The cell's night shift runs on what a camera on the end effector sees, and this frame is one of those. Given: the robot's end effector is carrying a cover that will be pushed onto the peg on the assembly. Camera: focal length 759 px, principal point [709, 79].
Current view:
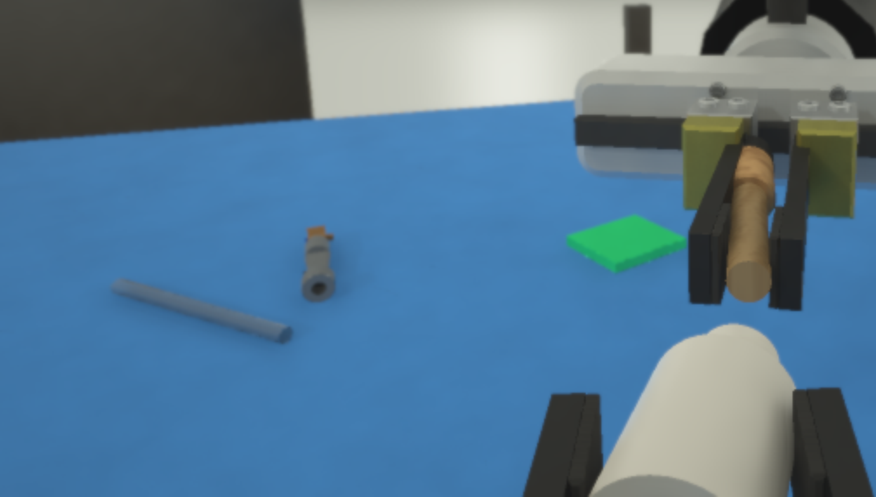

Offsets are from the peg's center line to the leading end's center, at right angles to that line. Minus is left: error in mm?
-1 mm
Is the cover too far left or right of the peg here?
left
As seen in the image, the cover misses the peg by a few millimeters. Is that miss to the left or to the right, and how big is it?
To the left, 1 mm
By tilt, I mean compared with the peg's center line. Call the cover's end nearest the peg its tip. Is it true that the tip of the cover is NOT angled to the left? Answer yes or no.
yes
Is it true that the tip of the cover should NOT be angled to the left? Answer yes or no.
no
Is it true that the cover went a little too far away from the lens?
Yes
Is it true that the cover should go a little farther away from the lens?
No
